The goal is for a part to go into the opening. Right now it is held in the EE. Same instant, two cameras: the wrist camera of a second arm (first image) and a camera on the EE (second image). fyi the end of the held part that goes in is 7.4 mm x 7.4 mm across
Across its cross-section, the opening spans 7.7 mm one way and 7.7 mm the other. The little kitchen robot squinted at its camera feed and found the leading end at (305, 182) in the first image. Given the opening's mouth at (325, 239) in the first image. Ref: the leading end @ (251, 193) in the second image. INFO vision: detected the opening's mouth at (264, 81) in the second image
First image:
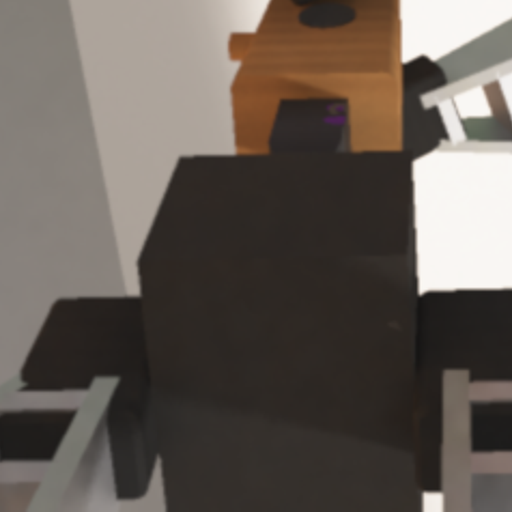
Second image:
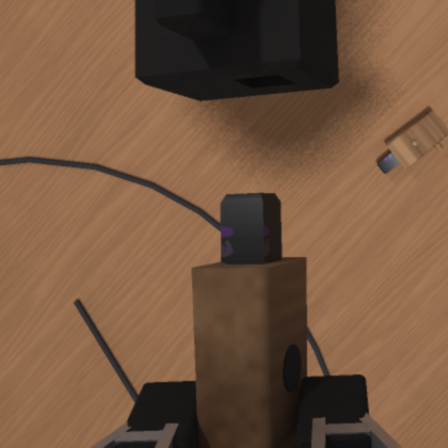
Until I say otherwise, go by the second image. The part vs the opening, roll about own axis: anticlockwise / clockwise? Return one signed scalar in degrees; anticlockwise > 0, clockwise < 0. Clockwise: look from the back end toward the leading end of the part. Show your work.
Across its leading end, its midline runs from (234, 194) to (267, 192)
Matched to the opening, that would run from (234, 194) to (267, 192)
So it's rolled about 0°
Answer: 0

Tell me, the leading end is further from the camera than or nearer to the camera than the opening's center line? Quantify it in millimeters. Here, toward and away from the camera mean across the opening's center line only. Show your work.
The second image: leading end at (251, 193), opening at (264, 81)
The first image: leading end at (305, 182), opening at (325, 239)
Let g be the gap along the axis, d the offset away from the second image's camera, and s the offset to the right in the second image
s ≈ -2.7 mm
In the second image it looks 18.1 mm out along the axis: 0.98 g + 0.2 d = 18.1
In the first image it looks -2.9 mm across the axis (right is positive): -0.82 d - 0.58 s = -2.9
Solving: g = 17.4 mm, d = 5.4 mm
Answer: 5.4 mm further

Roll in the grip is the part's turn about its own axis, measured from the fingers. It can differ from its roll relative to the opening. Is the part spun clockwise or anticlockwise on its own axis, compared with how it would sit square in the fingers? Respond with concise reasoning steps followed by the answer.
Across its leading end, its midline runs from (234, 194) to (267, 192)
Square in the fingers, that would run from (232, 194) to (269, 192)
So it's rolled about 17° anticlockwise
Answer: Anticlockwise

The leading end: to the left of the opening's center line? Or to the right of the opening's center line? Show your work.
Leading end at (251, 193), opening at (264, 81)
Gap along the axis ≈ 17.4 mm
Pushed straight in, it lands at (248, 88)
Its miss has a component of 16.6 px to the left
Scale that way ≈ 6.21 px/mm
Offset = 16.6 / 6.21 = 2.7 mm
Answer: Left

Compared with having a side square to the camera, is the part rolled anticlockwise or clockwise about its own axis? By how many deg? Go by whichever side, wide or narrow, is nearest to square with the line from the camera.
25° anticlockwise
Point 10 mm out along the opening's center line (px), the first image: (335, 178)
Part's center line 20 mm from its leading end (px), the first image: (324, 91)
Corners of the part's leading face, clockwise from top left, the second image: (226, 194), (260, 192), (274, 193), (242, 194)
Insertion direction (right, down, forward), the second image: [-0.04, -0.99, 0.13]
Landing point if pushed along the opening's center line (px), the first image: (283, 287)

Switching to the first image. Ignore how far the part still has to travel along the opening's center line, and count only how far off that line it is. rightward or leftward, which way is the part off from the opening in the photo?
leftward

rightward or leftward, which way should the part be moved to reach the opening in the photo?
rightward
